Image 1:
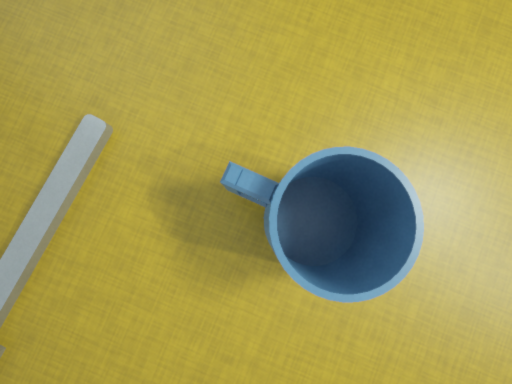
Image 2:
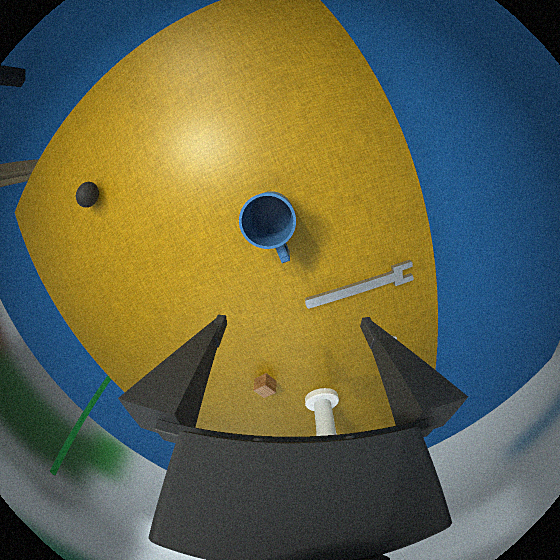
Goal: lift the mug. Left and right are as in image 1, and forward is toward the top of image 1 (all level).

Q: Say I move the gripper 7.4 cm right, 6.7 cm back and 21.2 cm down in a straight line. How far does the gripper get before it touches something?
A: About 15.7 cm
